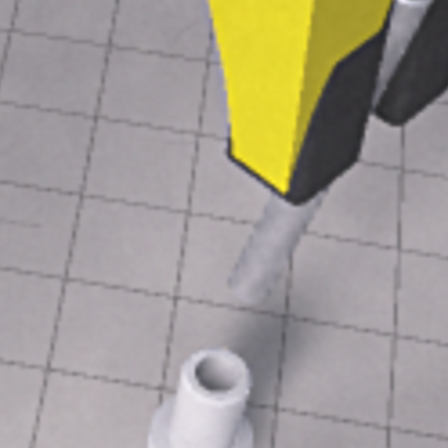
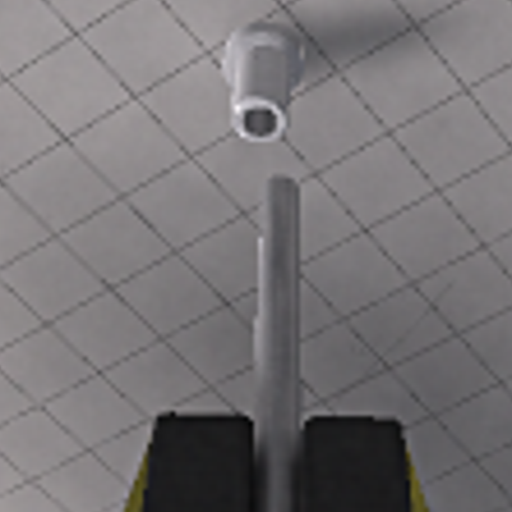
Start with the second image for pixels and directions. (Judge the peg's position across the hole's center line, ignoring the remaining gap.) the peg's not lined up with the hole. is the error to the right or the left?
to the right
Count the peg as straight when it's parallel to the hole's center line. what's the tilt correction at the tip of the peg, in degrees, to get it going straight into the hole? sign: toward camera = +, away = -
-9°
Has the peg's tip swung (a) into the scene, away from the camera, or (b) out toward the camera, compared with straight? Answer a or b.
b
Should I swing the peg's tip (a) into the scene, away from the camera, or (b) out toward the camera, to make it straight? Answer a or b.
a
